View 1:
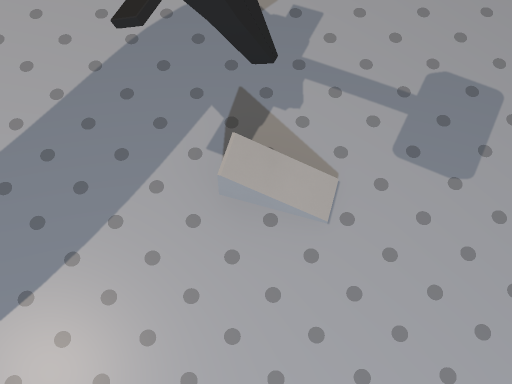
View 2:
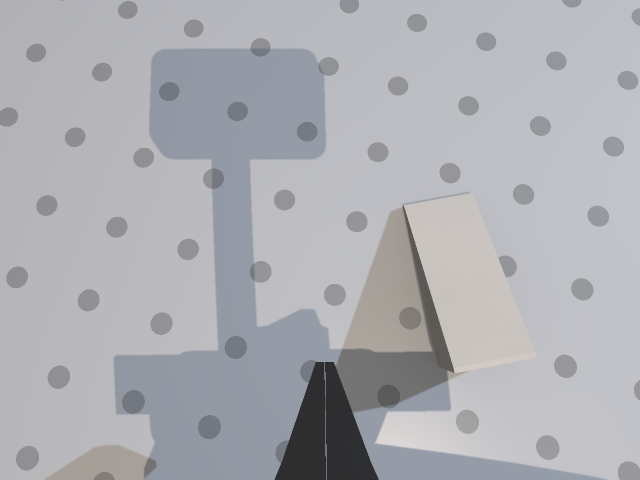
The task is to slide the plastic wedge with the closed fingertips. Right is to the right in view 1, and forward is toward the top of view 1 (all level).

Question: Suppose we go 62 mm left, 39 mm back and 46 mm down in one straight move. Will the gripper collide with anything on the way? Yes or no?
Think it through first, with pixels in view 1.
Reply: Path of the gripper's tip: (265, 61) to (168, 153)
Height above the table: 40 mm to -6 mm
After 70 mm, a finger hits the table at (179, 133).
Answer: Yes
